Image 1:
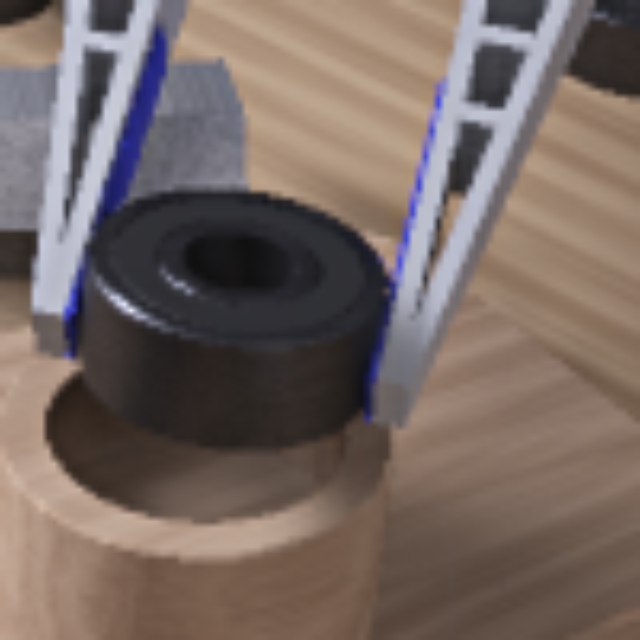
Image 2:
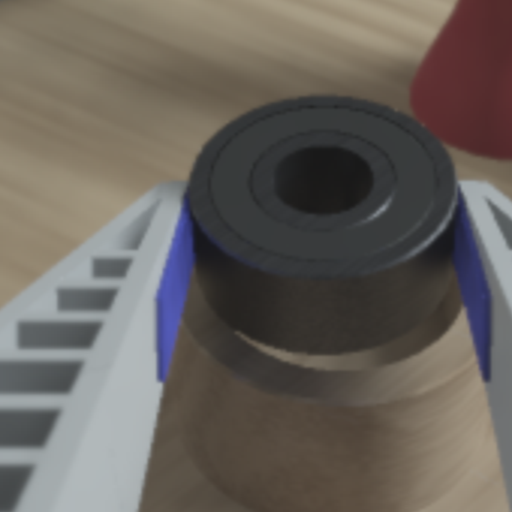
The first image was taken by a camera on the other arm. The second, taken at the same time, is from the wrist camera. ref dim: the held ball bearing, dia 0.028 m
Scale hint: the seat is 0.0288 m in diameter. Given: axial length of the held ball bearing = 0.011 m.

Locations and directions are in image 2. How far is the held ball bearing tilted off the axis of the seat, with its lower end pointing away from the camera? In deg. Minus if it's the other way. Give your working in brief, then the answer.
Lower end at [324, 256]
10 mm back along its center line: [323, 189]
If it were straight, that would be at [327, 186]
The difference has a component of 3.0 px closer to the camera
At about 6.22 px/mm, that's 3.0 / 6.22 = 0.5 mm
Its rear end leans asin(0.5 / 10) = 3° that way, so its lower end points farther from the camera
Answer: 3
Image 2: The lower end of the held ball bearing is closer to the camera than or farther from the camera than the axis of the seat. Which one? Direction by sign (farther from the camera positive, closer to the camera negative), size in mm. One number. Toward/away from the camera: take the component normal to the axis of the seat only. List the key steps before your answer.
Image 2: lower end at [324, 256], seat at [338, 275]
Image 1: lower end at [225, 365], seat at [196, 427]
Let g be the gap along the axis, d the offset away from image 2's camera, and s the offset to the right in image 2
s ≈ -1.7 mm
In image 2 it looks 1.9 mm out along the axis: 0.72 g + 0.69 d = 1.9
In image 1 it looks 6.1 mm out along the axis: 0.8 g - 0.58 d + 0.13 s = 6.1
Solving: g = 5.6 mm, d = -3.1 mm
Answer: -3.1
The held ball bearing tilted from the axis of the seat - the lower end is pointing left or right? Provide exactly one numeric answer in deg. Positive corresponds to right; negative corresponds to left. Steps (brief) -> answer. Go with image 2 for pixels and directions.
Lower end at [324, 256]
10 mm back along its center line: [323, 189]
If it were straight, that would be at [327, 186]
The difference has a component of 4.1 px left
At about 9.59 px/mm, that's 4.1 / 9.59 = 0.4 mm
Its rear end leans asin(0.4 / 10) = 2° that way, so its lower end points right
Answer: 2
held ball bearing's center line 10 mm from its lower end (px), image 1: [237, 274]
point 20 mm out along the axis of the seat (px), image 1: [208, 250]
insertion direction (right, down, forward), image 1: [-0.08, 0.79, 0.60]
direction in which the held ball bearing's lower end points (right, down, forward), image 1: [-0.13, 0.81, 0.57]
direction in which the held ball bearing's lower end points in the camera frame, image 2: [0.01, 0.76, 0.65]
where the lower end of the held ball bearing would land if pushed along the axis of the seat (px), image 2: [322, 293]
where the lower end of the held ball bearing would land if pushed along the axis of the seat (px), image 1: [222, 413]
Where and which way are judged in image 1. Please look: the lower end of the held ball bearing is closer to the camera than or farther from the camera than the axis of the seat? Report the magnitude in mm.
farther, 2.6 mm
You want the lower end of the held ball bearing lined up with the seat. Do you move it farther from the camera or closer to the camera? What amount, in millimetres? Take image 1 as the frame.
closer, 2.6 mm
